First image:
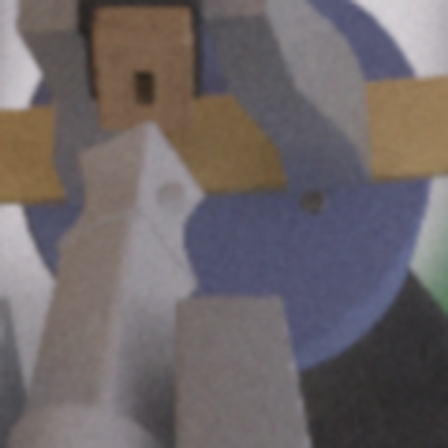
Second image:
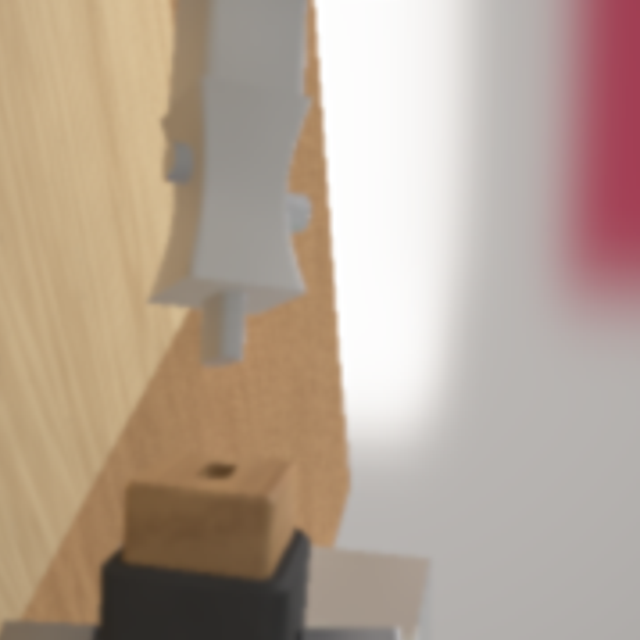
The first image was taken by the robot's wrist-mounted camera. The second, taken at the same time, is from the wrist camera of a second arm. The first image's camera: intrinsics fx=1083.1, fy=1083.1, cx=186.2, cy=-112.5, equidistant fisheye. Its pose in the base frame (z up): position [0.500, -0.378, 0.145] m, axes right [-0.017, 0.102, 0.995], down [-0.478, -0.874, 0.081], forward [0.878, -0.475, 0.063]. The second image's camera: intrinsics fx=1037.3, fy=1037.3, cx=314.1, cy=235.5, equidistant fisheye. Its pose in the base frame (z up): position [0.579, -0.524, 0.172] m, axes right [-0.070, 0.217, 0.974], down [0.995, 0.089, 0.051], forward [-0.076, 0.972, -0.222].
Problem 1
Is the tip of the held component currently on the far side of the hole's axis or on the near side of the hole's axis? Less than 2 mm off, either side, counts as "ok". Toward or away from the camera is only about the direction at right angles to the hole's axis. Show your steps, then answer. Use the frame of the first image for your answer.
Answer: The first image: tip at [144, 152], hole at [144, 88]
The second image: tip at [220, 362], hole at [217, 471]
Let g be the gap along the axis, d the offset away from the first image's camera, and s the offset to the right in the first image
s ≈ 0.1 mm
In the first image it looks 6.6 mm out along the axis: 0.67 g + 0.74 d = 6.6
In the second image it looks 7.7 mm out along the axis: 0.98 g - 0.21 d - 0.05 s = 7.7
Solving: g = 8.2 mm, d = 1.5 mm
=> ok
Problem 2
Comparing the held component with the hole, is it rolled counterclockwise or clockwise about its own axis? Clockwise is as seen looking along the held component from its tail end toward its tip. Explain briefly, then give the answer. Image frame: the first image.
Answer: Across its tip, its midline runs from [136, 156] to [152, 148]
Matched to the hole, that would run from [134, 152] to [153, 152]
So it's rolled about 30° counterclockwise
=> counterclockwise
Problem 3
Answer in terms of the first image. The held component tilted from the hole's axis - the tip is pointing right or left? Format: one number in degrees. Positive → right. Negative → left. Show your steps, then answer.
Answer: Tip at [144, 152]
30 mm back along its center line: [114, 347]
If it were straight, that would be at [143, 401]
The difference has a component of 28.7 px left
At about 12.23 px/mm, that's 28.7 / 12.23 = 2.3 mm
Its tail end leans asin(2.3 / 30) = 4° that way, so its tip points right
=> 4
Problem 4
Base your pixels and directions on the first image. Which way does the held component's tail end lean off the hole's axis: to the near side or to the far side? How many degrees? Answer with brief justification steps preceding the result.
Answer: If it were straight, the held component would be seen about 46° from end-on
It's seen about 33° from end-on
Its tail end leans 46 - 33 = 13° to the near side, so its tip points to the far side
=> 13° to the near side
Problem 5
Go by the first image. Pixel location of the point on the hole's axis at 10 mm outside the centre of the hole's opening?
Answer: [143, 155]
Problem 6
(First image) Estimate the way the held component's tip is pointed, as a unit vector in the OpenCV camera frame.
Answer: [0.05, -0.31, 0.95]
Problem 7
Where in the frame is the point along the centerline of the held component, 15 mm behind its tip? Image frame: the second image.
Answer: [230, 162]
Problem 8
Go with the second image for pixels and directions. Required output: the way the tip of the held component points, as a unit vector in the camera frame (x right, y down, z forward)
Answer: [-0.03, 0.96, -0.26]
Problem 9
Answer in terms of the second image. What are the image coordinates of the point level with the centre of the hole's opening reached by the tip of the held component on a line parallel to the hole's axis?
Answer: [213, 474]
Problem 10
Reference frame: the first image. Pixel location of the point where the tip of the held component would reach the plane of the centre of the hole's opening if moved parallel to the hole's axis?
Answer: [144, 98]
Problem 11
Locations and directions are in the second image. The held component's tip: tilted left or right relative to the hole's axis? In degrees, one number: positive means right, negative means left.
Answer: 1
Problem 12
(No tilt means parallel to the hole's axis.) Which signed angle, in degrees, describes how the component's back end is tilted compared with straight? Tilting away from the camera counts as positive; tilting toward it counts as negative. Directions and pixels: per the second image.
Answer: +14°
